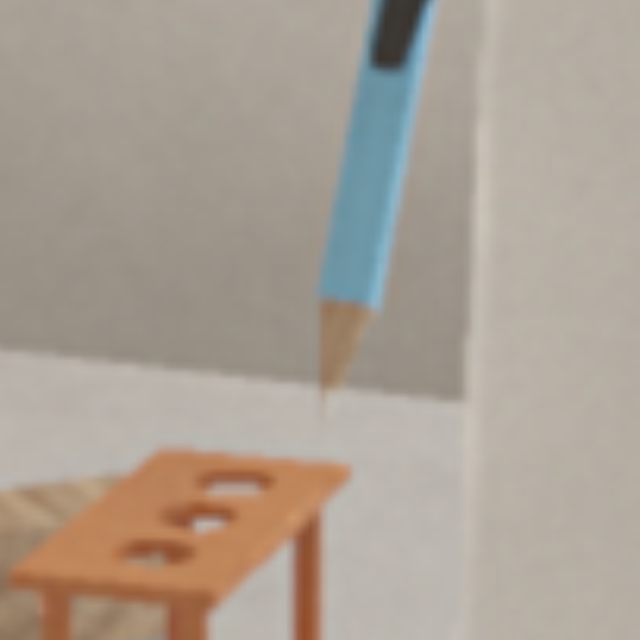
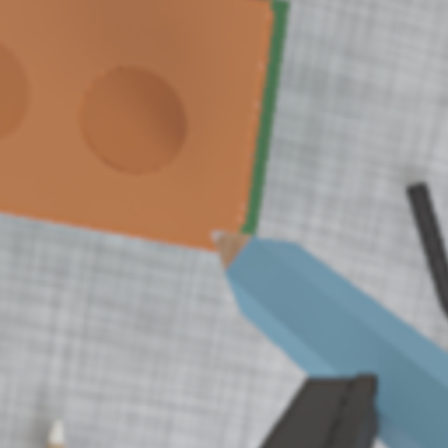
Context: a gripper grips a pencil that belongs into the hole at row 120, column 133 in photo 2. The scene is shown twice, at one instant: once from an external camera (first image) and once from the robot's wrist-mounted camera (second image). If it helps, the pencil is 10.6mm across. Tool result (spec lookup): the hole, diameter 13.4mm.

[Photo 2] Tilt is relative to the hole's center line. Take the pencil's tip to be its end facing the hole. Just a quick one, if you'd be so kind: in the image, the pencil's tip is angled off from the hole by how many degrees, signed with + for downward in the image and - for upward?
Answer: -8°
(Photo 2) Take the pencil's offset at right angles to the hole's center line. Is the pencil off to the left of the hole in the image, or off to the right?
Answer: It's off to the right.
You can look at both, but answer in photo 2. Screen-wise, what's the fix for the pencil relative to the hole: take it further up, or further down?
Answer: Take it further up on the screen.
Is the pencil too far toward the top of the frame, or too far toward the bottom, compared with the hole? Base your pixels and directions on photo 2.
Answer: Too far toward the bottom
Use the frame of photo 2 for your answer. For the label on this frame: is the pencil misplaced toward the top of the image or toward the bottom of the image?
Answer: Bottom
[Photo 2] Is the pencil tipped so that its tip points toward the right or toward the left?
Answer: Its tip points toward the left.
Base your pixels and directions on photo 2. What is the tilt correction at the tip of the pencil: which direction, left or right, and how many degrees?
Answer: Right, 20°
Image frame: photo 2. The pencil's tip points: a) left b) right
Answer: a
